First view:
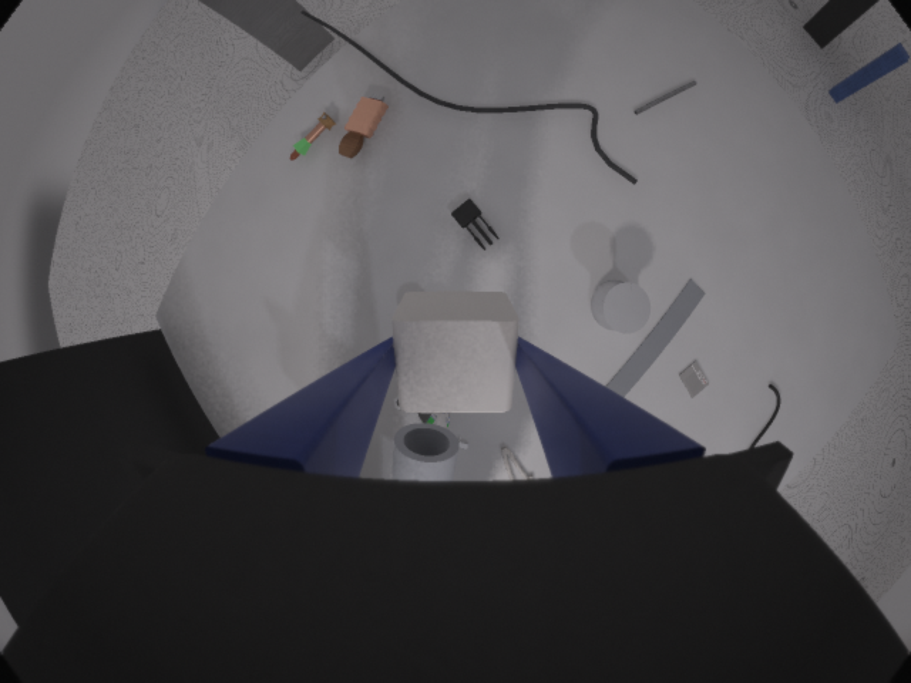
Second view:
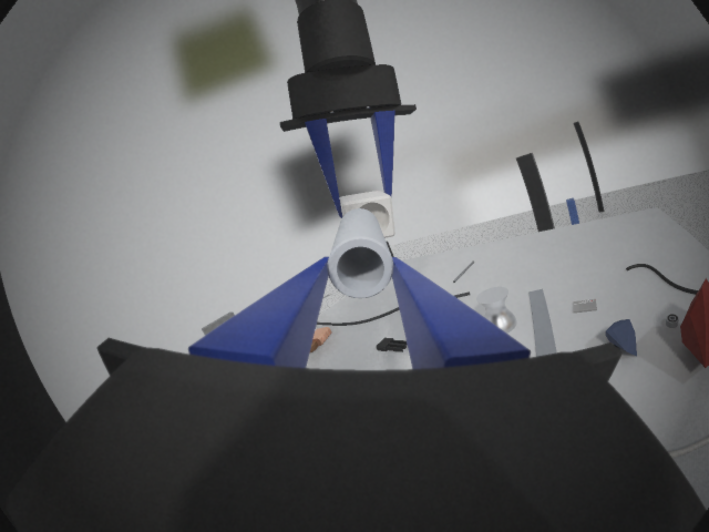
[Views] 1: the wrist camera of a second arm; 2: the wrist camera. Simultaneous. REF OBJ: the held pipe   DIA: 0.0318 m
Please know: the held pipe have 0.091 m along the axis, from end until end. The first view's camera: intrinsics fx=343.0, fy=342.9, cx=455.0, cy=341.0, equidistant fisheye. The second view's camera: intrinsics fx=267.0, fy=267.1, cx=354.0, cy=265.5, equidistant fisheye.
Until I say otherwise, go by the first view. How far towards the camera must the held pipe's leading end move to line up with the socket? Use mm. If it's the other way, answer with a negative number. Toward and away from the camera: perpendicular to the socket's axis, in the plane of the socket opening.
-1.5
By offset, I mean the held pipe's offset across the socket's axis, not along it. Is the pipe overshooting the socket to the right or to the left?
left
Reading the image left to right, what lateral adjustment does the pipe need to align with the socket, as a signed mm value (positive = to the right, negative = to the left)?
+16.1 mm
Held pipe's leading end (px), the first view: [426, 441]
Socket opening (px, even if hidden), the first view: [460, 390]
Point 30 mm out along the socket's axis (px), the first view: [459, 441]
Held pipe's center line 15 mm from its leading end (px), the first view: [424, 464]
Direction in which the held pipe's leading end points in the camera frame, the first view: [0.14, -0.93, -0.34]
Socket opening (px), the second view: [372, 219]
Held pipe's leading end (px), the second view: [359, 228]
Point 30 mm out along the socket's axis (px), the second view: [379, 228]
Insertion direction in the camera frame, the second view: [-0.13, -0.38, 0.91]
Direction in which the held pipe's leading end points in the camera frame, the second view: [0.01, -0.35, 0.94]
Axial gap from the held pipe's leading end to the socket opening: 27.8 mm
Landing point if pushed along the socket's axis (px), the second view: [354, 220]
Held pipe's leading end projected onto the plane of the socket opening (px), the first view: [423, 392]
